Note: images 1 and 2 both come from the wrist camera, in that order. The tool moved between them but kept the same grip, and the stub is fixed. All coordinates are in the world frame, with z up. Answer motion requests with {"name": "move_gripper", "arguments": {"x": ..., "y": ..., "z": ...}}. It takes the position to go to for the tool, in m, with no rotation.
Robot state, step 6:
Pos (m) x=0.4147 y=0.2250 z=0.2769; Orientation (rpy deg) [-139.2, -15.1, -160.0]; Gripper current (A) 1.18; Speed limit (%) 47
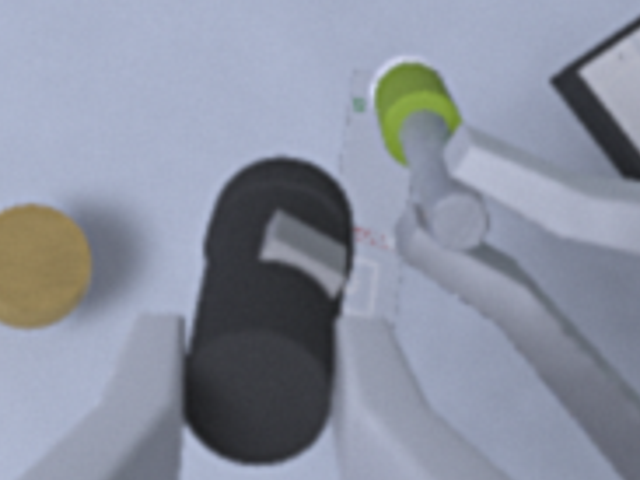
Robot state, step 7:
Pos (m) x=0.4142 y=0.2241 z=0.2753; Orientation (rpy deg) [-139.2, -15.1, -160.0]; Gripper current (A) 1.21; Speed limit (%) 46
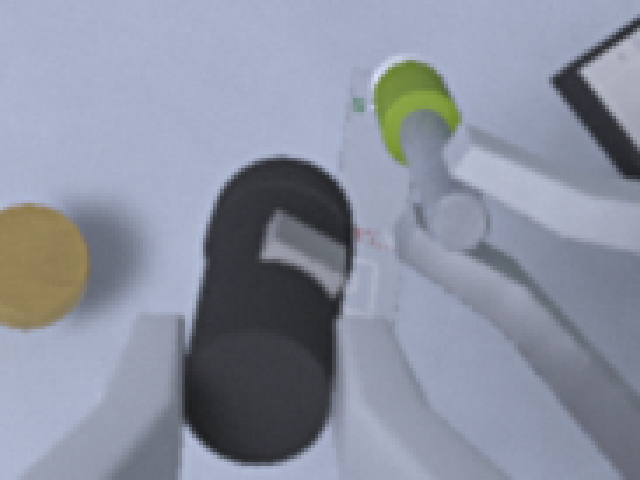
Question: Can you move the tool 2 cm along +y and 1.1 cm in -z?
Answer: {"name": "move_gripper", "arguments": {"x": 0.4142, "y": 0.2441, "z": 0.2643}}
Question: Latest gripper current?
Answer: 1.21 A
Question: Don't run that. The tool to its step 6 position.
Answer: {"name": "move_gripper", "arguments": {"x": 0.4147, "y": 0.2250, "z": 0.2769}}
